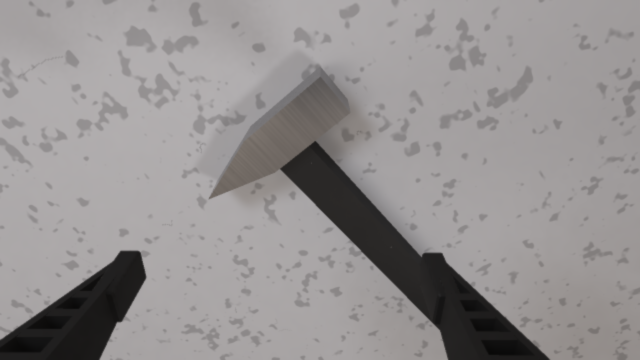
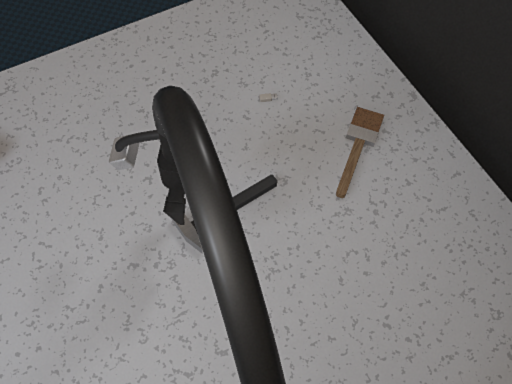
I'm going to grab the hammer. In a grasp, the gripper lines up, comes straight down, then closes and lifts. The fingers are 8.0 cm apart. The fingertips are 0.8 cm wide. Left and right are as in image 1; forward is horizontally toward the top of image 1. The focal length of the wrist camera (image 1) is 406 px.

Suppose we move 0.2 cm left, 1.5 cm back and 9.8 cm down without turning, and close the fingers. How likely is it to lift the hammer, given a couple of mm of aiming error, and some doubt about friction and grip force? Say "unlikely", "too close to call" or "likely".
likely
